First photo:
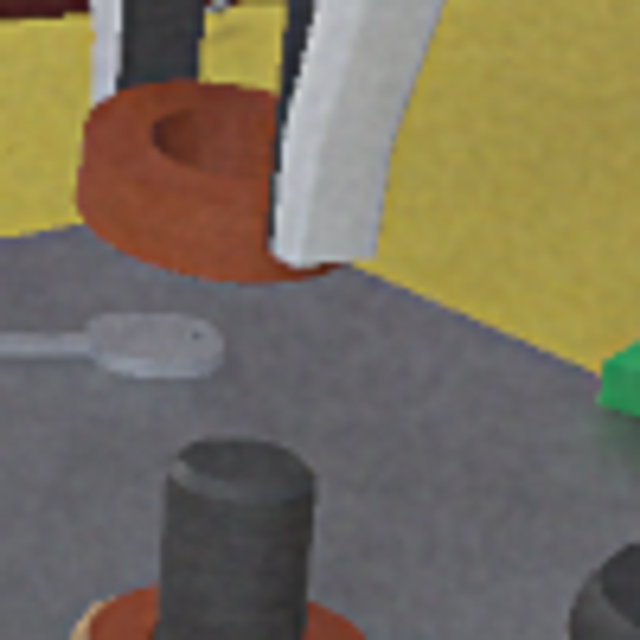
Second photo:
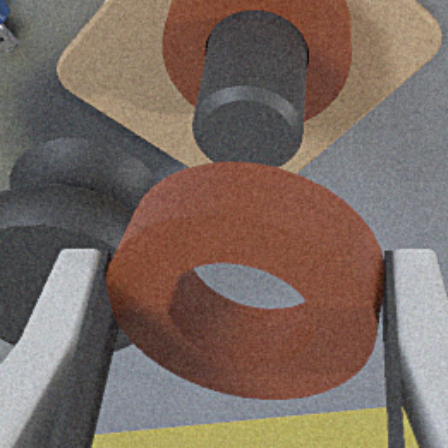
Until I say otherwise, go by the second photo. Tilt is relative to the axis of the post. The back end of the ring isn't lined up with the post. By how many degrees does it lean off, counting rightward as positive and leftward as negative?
-9°
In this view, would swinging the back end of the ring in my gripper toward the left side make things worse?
Yes
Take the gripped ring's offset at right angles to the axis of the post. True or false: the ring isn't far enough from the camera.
True
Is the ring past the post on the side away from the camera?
No
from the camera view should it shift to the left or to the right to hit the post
to the left
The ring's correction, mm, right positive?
-4.2 mm
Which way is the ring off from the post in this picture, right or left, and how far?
Right, 4.2 mm
